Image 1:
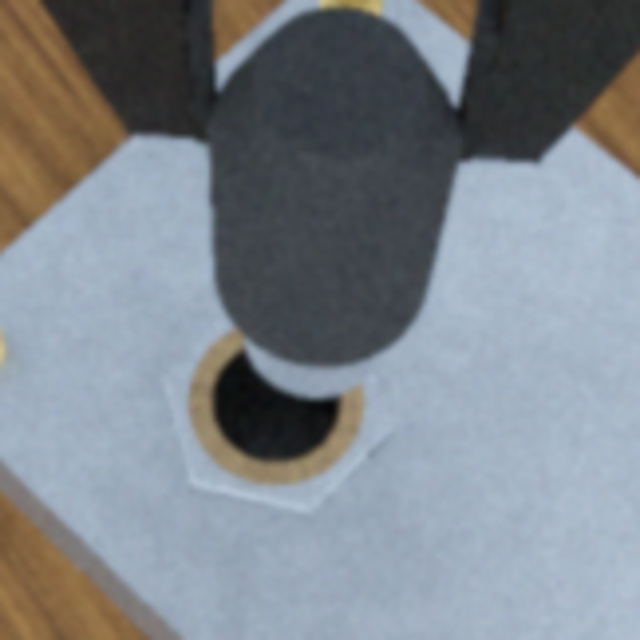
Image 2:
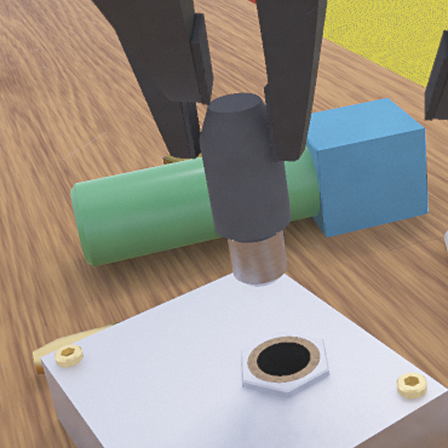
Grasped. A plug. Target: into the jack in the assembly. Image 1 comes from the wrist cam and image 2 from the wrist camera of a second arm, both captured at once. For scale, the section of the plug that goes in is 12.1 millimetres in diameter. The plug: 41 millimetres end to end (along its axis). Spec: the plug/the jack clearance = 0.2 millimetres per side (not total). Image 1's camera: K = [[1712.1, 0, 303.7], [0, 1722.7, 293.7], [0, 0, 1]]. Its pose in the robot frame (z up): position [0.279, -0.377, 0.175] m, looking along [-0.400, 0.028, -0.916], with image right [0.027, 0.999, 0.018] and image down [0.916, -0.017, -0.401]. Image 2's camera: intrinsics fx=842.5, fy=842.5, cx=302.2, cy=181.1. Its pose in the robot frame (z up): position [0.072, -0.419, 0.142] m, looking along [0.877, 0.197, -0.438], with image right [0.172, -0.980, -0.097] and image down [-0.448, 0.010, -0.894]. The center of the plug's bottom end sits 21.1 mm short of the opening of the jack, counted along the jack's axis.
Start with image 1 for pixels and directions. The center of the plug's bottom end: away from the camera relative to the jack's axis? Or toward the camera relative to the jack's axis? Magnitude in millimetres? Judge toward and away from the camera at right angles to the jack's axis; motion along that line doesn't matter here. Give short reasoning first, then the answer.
Image 1: tip at (315, 336), jack at (276, 400)
Image 2: tip at (261, 276), jack at (283, 358)
Let g be the gap along the axis, d the offset away from image 1's camera, and s the offset to the right in image 1
s ≈ 3.2 mm
In image 1 it looks 5.4 mm out along the axis: 0.34 g + 0.94 d - 0.03 s = 5.4
In image 2 it looks 18.5 mm out along the axis: 0.79 g - 0.58 d + 0.2 s = 18.5
Solving: g = 21.3 mm, d = -1.8 mm
Answer: toward, 1.8 mm

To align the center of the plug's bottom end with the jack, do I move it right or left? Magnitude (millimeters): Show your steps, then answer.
Tip at (315, 336), jack at (276, 400)
Gap along the axis ≈ 21.1 mm
Pushed straight in, it lands at (309, 420)
Its miss has a component of 34.1 px right
Scale that way ≈ 10.5 px/mm
Offset = 34.1 / 10.5 = 3.2 mm
Answer: left, 3.2 mm

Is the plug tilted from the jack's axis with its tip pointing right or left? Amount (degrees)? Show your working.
Tip at (315, 336)
30 mm back along its center line: (331, 166)
If it were straight, that would be at (325, 167)
The difference has a component of 6.0 px right
At about 14.78 px/mm, that's 6.0 / 14.78 = 0.4 mm
Its top leans asin(0.4 / 30) = 1° that way, so its tip points left
Answer: left, 1°
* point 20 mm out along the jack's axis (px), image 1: (277, 318)
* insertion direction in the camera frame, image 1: [-0.02, 0.40, 0.92]
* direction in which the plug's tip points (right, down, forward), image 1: [-0.03, 0.40, 0.91]
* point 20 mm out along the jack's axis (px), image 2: (274, 285)
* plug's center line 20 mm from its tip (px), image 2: (249, 196)
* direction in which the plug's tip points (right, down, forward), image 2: [0.11, 0.89, 0.44]
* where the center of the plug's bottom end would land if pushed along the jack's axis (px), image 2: (272, 352)

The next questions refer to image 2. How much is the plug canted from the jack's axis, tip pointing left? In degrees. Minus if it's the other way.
-1

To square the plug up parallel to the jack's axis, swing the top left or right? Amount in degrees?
right, 1°
